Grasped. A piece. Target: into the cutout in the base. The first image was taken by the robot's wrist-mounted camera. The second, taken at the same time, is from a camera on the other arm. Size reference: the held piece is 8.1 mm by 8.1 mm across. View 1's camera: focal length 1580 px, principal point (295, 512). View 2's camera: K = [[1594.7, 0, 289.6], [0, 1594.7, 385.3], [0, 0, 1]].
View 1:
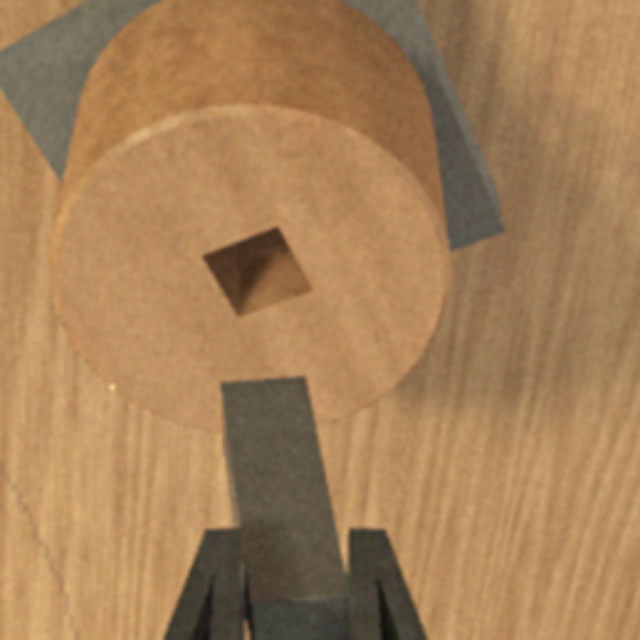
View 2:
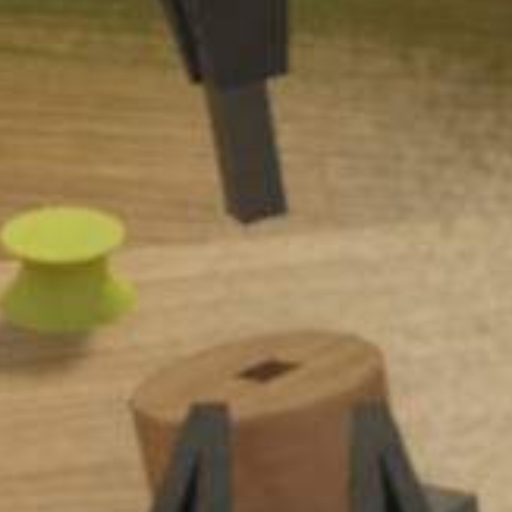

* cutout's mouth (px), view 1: (257, 273)
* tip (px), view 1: (263, 410)
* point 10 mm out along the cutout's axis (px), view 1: (256, 328)
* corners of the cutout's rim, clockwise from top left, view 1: (201, 255), (278, 225), (313, 290), (238, 318)
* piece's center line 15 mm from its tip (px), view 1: (282, 520)
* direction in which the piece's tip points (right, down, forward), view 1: [-0.12, -0.70, 0.70]
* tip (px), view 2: (257, 213)
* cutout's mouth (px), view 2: (267, 370)
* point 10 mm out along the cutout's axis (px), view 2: (256, 315)
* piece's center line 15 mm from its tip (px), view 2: (242, 127)
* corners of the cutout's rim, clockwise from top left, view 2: (230, 377), (268, 358), (305, 364), (267, 383)
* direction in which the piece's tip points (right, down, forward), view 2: [0.16, 0.88, 0.44]
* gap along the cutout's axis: 2.72 cm
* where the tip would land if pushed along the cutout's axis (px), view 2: (287, 367)
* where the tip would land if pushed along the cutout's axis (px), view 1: (267, 247)
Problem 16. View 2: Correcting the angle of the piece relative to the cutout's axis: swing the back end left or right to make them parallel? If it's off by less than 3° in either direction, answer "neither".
neither
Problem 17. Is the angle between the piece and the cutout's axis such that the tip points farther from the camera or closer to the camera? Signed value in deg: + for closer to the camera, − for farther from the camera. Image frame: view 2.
-7
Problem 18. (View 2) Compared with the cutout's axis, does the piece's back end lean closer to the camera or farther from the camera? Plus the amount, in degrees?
7° closer
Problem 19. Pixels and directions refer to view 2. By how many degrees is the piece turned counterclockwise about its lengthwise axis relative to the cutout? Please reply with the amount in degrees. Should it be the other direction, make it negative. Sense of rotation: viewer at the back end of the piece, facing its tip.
-25
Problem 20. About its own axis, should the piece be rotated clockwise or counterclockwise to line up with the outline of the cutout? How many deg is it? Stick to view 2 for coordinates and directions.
25° counterclockwise
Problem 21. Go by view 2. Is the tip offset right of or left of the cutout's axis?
right
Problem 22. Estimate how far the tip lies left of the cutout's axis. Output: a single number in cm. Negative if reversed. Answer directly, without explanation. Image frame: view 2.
-0.34
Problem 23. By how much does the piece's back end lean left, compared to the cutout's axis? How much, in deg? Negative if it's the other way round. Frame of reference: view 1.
-7
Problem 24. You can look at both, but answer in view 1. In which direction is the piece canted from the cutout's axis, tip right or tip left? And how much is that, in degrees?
7° left
